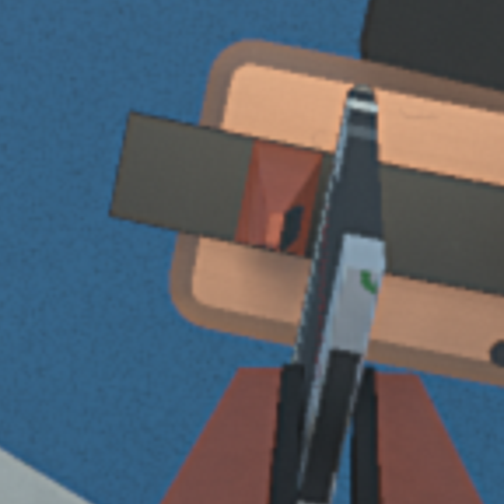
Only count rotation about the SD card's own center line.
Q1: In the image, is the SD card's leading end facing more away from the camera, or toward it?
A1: Away

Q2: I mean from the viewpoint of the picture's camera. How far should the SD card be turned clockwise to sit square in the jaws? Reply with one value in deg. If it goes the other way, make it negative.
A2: -9.2
